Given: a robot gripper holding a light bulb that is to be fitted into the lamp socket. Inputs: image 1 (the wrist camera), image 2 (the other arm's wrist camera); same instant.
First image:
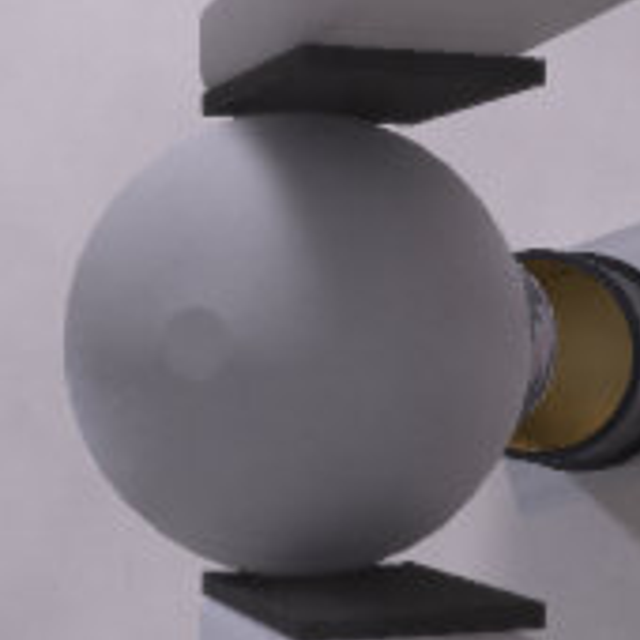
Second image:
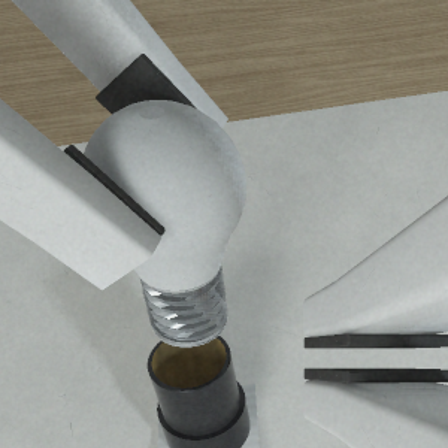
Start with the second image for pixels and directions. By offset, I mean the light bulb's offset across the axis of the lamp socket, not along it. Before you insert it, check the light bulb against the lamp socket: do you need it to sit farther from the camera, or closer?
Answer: Farther

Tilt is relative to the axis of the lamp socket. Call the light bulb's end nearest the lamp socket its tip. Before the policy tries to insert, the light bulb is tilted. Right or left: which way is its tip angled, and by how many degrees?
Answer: Left, 2.8 degrees

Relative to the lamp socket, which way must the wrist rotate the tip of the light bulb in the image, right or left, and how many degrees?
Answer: Right, 2.8 degrees

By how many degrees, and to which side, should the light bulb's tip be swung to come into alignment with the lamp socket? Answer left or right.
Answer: 2.8 degrees, right

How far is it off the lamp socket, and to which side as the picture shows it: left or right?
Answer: 4 mm to the right

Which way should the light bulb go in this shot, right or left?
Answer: It should go left.
